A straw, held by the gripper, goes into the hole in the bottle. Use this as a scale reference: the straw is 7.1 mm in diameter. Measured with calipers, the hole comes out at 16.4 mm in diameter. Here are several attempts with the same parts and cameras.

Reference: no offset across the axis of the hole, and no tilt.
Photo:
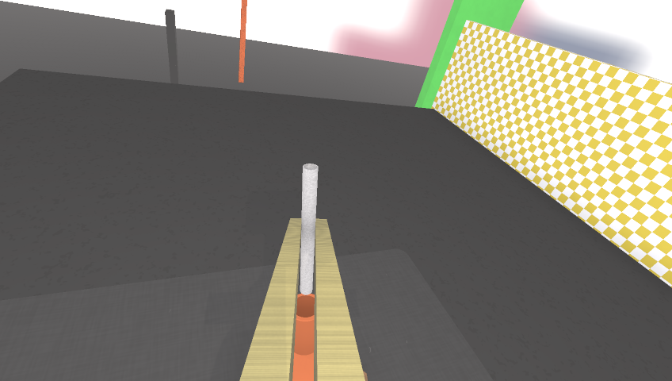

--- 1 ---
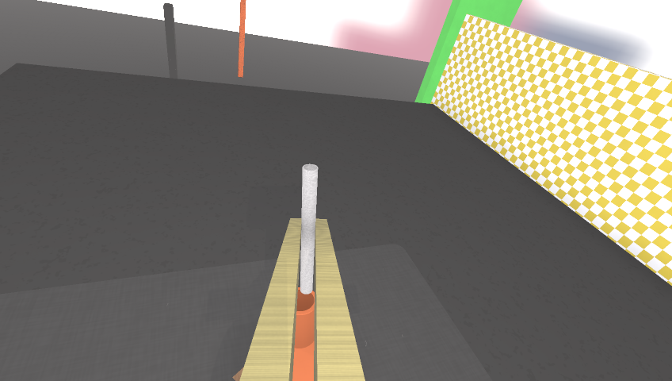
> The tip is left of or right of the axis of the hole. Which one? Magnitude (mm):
Right, 3 mm

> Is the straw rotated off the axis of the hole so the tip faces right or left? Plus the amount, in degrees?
0°

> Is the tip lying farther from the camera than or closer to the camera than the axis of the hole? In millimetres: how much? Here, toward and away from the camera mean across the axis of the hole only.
Closer, 2 mm
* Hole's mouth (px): (300, 300)
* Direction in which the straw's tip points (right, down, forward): [-0.07, 0.87, 0.49]

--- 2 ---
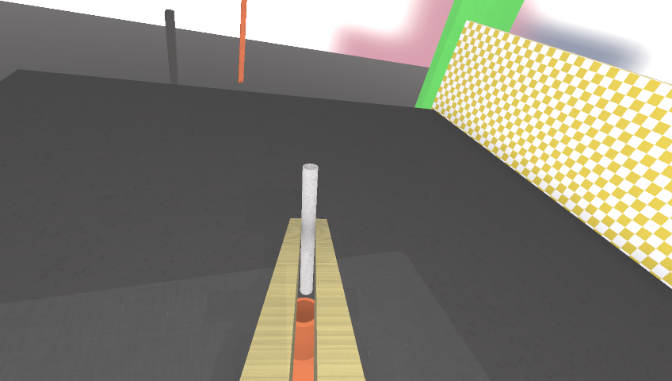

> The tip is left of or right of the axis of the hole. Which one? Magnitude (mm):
Right, 1 mm

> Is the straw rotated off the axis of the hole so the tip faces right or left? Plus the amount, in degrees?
0°

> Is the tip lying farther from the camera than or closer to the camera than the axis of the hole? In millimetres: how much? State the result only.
Farther, 3 mm
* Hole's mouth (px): (303, 310)
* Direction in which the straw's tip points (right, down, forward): [-0.07, 0.88, 0.48]

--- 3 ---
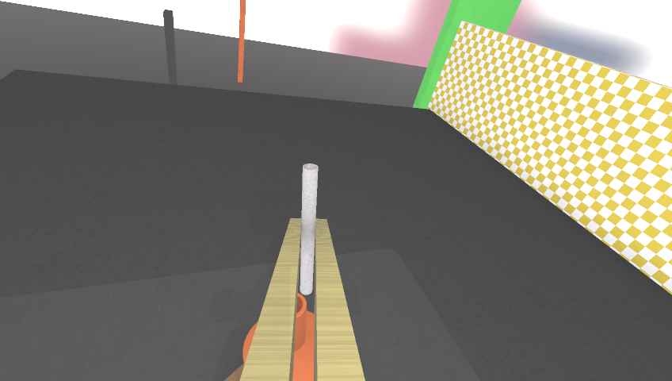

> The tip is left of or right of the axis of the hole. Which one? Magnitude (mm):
Right, 10 mm

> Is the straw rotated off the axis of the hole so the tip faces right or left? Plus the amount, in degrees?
0°

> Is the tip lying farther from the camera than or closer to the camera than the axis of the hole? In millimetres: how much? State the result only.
Closer, 4 mm
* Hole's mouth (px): (289, 304)
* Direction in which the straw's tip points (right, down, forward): [-0.07, 0.88, 0.47]

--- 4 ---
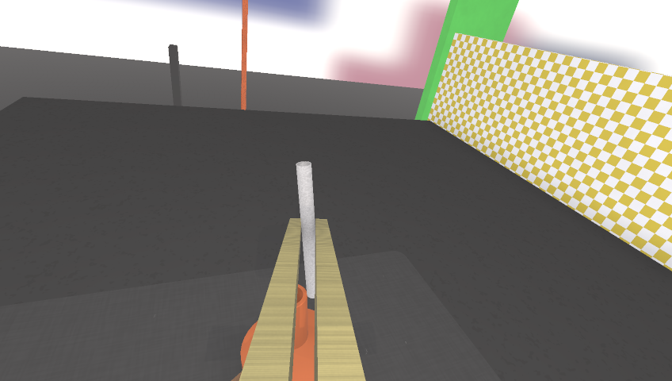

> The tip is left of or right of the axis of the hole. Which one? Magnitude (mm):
Right, 14 mm

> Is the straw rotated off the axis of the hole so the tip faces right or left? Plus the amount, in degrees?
Right, 3°
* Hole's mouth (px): (288, 295)
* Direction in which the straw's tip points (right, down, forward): [0.03, 0.91, 0.41]

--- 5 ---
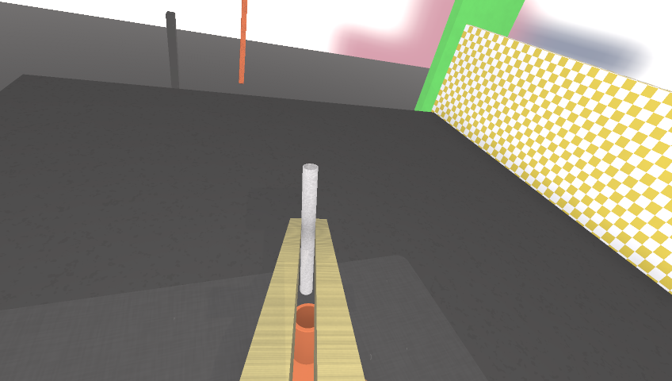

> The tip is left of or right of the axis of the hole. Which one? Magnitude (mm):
Left, 2 mm

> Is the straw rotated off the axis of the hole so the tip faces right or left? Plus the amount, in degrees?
0°

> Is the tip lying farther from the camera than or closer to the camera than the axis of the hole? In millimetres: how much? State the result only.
0 mm
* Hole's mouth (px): (308, 316)
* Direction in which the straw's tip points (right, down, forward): [-0.07, 0.88, 0.47]

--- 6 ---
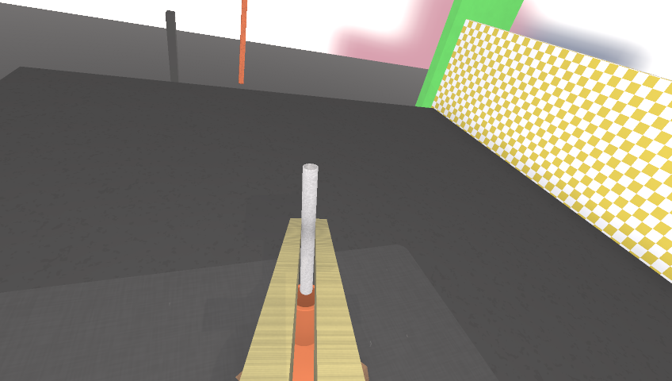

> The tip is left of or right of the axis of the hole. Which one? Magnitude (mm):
0 mm

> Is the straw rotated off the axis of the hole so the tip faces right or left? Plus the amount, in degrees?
0°

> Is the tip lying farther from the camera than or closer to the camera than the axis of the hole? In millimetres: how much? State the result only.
Closer, 2 mm
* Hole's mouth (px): (305, 296)
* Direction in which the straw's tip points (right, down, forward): [-0.07, 0.88, 0.47]
